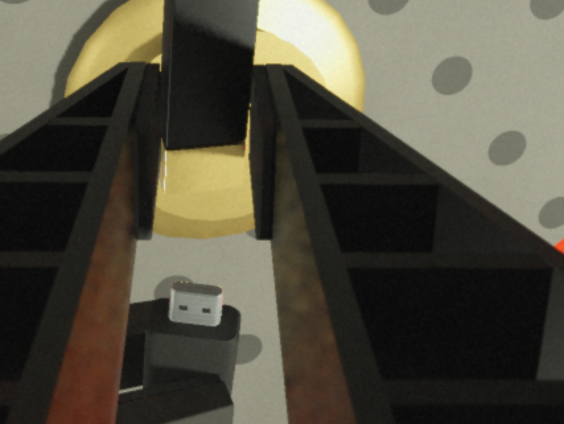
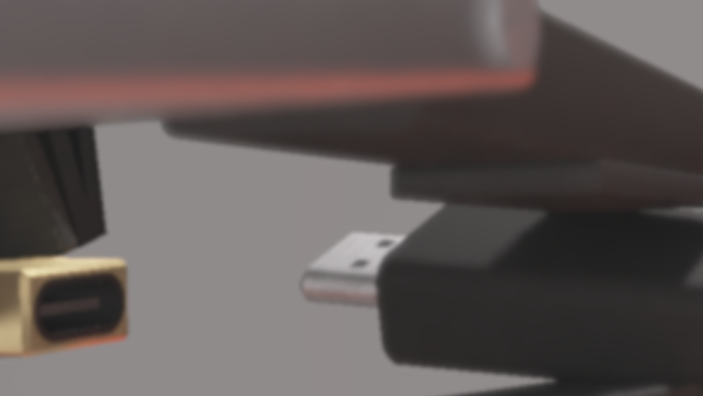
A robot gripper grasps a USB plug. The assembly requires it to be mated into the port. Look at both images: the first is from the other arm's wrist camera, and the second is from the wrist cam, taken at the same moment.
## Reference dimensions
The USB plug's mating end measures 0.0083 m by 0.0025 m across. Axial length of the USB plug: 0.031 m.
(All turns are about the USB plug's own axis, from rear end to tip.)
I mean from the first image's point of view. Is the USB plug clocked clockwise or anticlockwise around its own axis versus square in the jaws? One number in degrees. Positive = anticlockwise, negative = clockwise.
-23
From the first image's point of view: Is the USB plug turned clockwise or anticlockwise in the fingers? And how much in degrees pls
clockwise, 23 deg
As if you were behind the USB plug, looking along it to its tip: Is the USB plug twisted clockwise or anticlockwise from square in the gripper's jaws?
anticlockwise
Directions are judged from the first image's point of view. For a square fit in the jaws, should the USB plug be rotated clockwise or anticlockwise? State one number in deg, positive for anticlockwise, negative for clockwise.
23
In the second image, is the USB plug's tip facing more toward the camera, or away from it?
away
